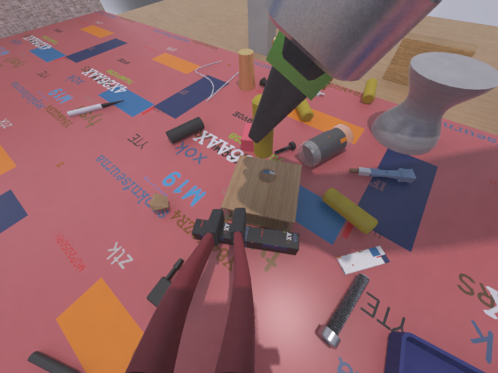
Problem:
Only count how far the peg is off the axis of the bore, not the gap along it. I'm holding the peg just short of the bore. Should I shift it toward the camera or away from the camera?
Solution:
I should shift it toward the camera.

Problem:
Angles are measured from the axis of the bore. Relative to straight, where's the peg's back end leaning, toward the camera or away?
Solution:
It's leaning away from the camera.

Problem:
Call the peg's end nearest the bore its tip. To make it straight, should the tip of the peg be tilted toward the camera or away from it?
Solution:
The tip should be tilted 7° away from the camera.

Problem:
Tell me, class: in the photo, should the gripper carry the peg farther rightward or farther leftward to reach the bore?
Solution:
It should carry it farther rightward.

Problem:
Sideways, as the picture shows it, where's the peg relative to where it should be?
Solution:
Too far left

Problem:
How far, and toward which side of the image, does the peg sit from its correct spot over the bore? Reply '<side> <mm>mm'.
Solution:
left 6.5mm
